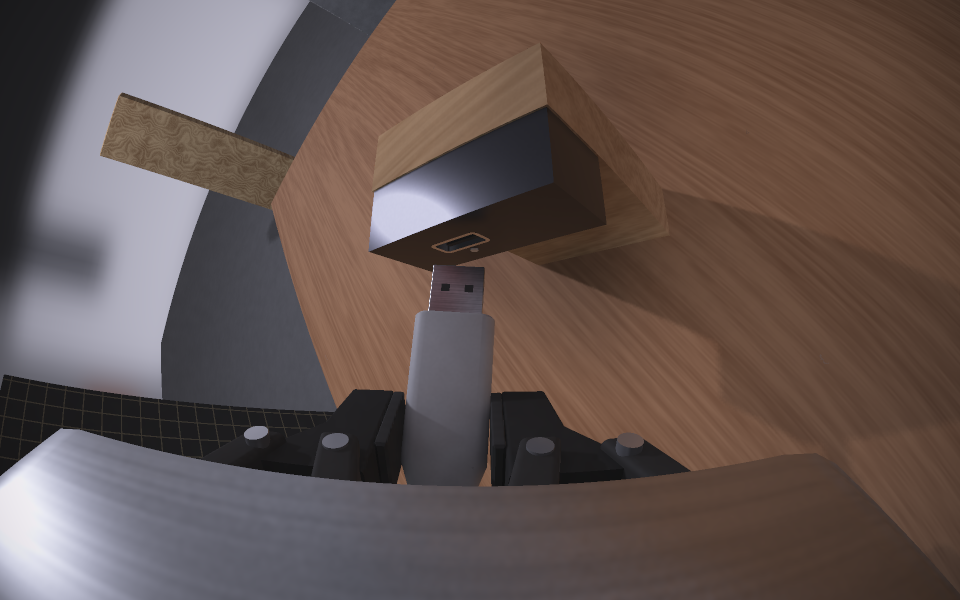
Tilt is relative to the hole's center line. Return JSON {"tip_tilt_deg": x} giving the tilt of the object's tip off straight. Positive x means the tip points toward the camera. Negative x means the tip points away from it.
{"tip_tilt_deg": -8}
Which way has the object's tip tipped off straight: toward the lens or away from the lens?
Away from the lens, by 8°.
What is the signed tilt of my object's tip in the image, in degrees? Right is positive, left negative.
4°
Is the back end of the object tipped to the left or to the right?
left
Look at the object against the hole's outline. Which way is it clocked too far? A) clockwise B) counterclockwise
A
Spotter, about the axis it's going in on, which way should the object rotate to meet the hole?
Counterclockwise
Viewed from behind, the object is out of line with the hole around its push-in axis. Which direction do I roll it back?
Counterclockwise
